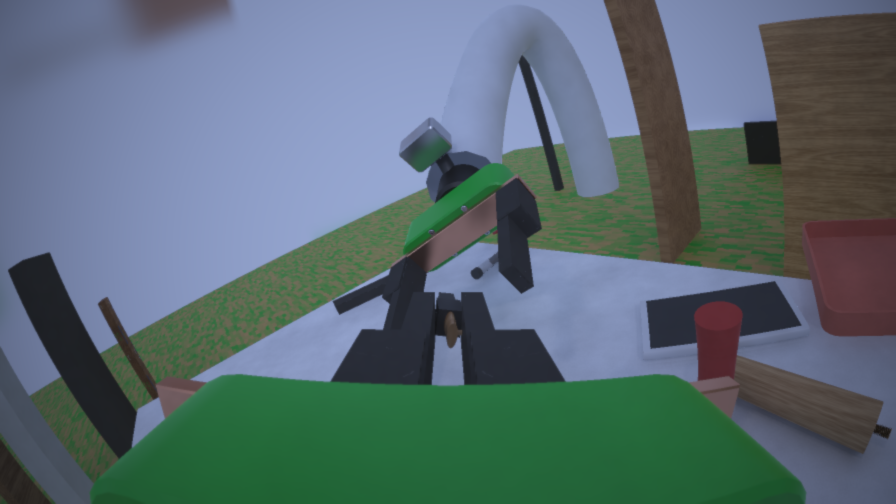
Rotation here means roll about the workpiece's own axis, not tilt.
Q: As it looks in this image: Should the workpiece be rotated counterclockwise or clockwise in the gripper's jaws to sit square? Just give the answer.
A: counterclockwise

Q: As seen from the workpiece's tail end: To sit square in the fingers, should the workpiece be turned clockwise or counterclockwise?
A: counterclockwise
